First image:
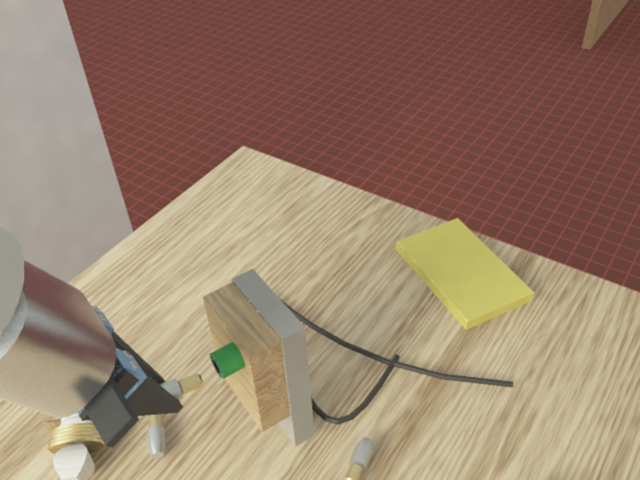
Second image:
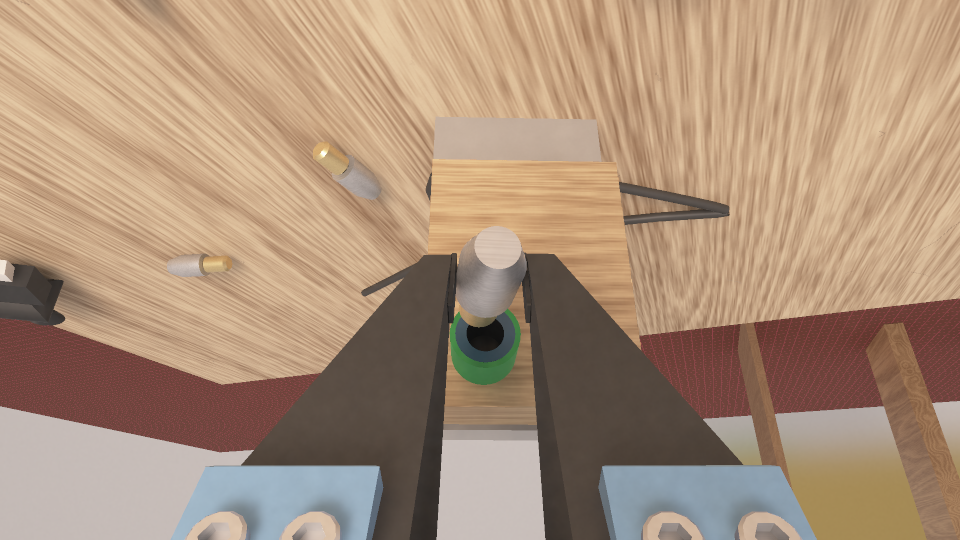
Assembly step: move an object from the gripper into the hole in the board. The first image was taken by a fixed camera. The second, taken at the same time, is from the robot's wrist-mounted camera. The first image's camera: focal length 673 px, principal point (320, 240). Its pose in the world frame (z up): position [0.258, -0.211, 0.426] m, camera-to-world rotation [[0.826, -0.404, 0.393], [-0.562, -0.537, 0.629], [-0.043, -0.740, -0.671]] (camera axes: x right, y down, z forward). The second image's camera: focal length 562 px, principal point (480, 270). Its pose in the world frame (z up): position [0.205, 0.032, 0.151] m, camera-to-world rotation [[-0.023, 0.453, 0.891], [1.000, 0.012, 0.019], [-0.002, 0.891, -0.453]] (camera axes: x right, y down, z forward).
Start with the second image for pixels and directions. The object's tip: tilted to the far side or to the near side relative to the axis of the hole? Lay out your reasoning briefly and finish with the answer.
Tip at (478, 310)
30 mm back along its center line: (494, 257)
If it were straight, that would be at (481, 245)
The difference has a component of 10.3 px to the near side
At about 4.87 px/mm, that's 10.3 / 4.87 = 2.1 mm
Its back end leans asin(2.1 / 30) = 4° that way, so its tip points to the far side
Answer: Far side
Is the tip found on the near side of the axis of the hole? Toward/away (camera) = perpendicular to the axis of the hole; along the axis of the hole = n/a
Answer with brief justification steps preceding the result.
The second image: tip at (478, 310), hole at (485, 333)
The first image: tip at (201, 379), hole at (216, 366)
Let g be the gap along the axis, d the offset away from the second image's camera, and s the offset to the right in the second image
s ≈ -2.1 mm
In the second image it looks 5.1 mm out along the axis: 0.35 g + 0.94 d + 0.02 s = 5.1
In the first image it looks 11.0 mm out along the axis: 0.98 g + 0.15 d + 0.1 s = 11.0
Solving: g = 11.2 mm, d = 1.3 mm
Answer: No
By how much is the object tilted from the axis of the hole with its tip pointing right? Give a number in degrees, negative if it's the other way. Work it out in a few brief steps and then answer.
Tip at (478, 310)
30 mm back along its center line: (494, 257)
If it were straight, that would be at (481, 245)
The difference has a component of 14.2 px right
At about 5.56 px/mm, that's 14.2 / 5.56 = 2.6 mm
Its back end leans asin(2.6 / 30) = 5° that way, so its tip points left
Answer: -5
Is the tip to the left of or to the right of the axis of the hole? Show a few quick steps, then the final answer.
Tip at (478, 310), hole at (485, 333)
Gap along the axis ≈ 11.2 mm
Pushed straight in, it lands at (477, 327)
Its miss has a component of 8.4 px left
Scale that way ≈ 4.08 px/mm
Offset = 8.4 / 4.08 = 2.1 mm
Answer: Left
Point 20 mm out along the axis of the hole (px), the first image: (186, 382)
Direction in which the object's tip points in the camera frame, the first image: [0.87, -0.30, 0.39]
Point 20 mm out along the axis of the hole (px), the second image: (488, 300)
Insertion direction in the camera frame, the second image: [-0.02, 0.45, 0.89]
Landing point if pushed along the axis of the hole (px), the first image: (218, 370)
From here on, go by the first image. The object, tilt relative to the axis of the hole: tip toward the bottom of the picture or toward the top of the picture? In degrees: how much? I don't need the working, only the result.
6° down
